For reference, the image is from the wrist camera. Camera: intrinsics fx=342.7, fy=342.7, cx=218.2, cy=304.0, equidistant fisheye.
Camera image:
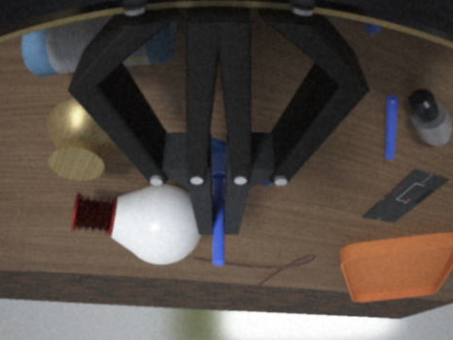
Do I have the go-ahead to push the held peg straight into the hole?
Yes. It's lined up and straight, so push it straight in.
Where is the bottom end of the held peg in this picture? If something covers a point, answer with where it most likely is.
(218, 180)
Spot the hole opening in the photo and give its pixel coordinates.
(219, 177)
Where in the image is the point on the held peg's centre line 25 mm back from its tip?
(218, 219)
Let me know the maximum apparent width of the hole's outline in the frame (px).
13 px
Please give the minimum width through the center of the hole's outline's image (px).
7 px
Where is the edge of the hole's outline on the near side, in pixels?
(219, 173)
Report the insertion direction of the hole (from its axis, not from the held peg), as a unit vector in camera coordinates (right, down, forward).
[0.00, -0.97, 0.23]
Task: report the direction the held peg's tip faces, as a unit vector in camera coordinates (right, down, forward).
[0.00, -0.97, 0.23]
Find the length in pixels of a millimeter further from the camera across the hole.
1.0
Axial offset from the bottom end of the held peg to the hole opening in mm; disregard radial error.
2 mm
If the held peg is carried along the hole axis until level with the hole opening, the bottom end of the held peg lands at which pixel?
(218, 177)
